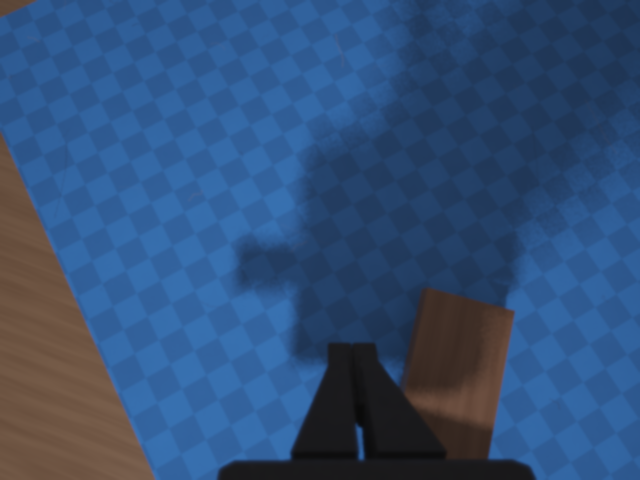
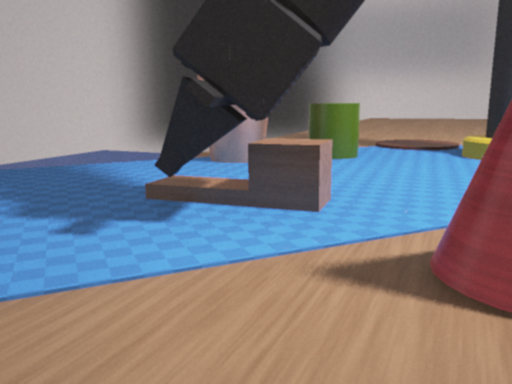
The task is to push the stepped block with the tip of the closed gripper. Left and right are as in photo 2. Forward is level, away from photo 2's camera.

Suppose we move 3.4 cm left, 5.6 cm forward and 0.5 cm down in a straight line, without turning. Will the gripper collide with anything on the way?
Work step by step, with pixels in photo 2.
Path of the gripper's tip: (165, 169) to (133, 164)
Height above the table: 2.4 cm to 1.9 cm
Nothing is in the way.
Answer: No.
